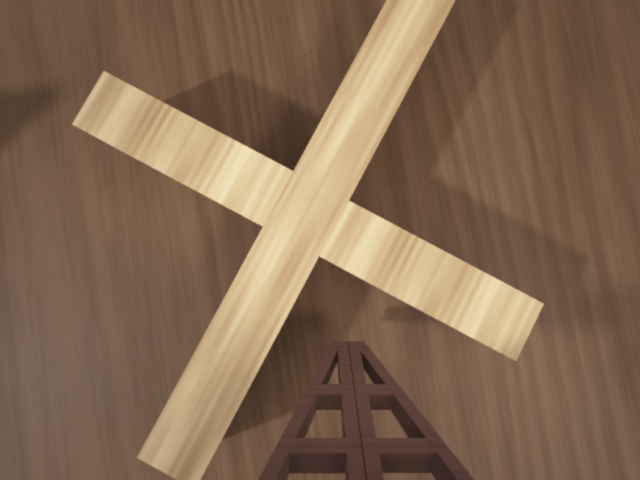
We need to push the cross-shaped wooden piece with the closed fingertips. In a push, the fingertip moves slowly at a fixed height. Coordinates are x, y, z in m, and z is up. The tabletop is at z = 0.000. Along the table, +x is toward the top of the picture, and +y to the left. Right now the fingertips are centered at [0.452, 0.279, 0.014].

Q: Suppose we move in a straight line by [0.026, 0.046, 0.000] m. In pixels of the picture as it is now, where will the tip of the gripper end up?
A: [202, 262]

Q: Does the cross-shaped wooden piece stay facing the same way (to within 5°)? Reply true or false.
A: false
